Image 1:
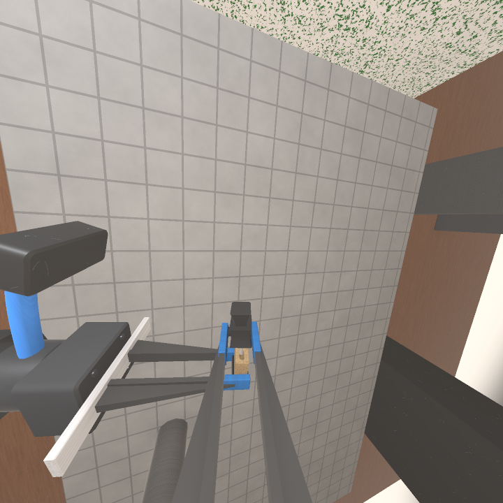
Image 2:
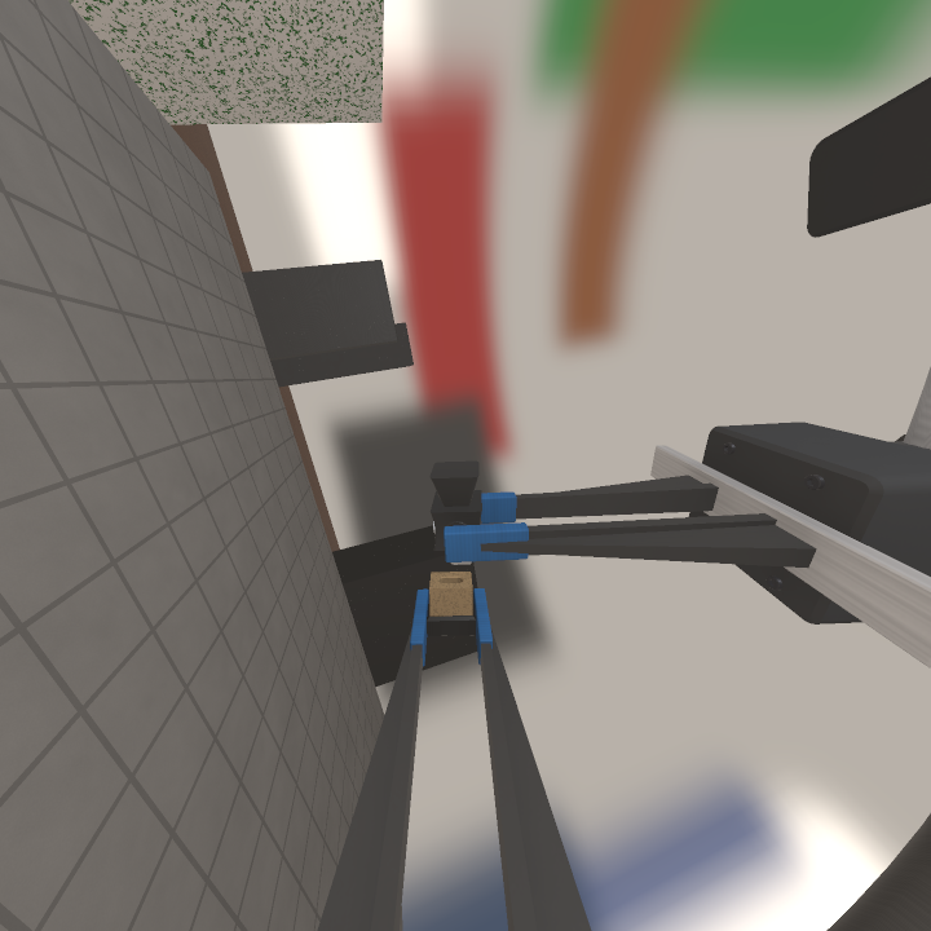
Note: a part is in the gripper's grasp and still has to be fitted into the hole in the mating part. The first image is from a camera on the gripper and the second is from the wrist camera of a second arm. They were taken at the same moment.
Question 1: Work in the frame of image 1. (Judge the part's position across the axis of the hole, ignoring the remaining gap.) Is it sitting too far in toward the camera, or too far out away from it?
Too far in toward the camera
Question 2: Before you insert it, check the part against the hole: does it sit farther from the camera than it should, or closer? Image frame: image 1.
Closer
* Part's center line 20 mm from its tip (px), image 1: (241, 331)
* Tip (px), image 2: (461, 562)
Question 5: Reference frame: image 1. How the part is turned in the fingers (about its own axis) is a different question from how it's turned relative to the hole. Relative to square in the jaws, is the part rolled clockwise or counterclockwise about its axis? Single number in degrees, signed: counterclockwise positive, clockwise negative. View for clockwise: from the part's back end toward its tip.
-3.2
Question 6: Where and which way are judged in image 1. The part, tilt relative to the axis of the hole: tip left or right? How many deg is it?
7.5° right
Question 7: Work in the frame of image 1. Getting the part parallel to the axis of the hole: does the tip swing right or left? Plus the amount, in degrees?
7.5° left
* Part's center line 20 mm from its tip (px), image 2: (458, 522)
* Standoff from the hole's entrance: 9.7 mm
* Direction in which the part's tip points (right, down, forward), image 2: [0.05, 0.93, 0.36]
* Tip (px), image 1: (241, 350)
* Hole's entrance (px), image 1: (241, 354)
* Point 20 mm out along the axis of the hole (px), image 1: (244, 337)
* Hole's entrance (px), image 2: (451, 579)
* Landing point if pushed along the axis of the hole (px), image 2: (461, 582)
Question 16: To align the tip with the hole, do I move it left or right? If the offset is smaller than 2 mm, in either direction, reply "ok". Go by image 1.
ok
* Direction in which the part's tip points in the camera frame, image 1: [0.00, 0.96, 0.28]
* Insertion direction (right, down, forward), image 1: [-0.13, 0.94, 0.32]
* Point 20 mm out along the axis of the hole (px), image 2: (450, 538)
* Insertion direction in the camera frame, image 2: [0.00, 0.97, 0.24]
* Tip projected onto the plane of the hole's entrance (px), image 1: (240, 358)
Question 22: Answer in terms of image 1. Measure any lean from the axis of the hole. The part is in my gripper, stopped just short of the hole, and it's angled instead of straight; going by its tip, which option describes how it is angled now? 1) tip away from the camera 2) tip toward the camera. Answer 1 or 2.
2
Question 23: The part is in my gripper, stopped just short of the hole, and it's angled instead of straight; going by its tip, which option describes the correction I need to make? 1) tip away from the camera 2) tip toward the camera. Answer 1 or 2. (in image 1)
1
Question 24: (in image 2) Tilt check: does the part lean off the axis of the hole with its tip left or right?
Right
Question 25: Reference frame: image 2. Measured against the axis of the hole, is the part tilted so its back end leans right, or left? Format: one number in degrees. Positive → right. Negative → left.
-3.1
